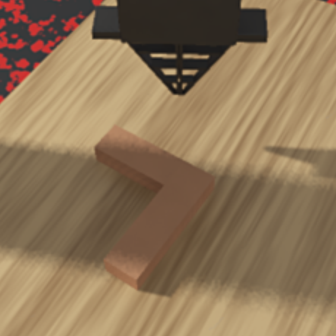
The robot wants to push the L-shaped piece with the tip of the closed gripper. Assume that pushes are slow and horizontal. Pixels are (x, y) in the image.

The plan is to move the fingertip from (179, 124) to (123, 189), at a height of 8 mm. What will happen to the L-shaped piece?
It slides, and turns counterclockwise by about 30° (seen from above).
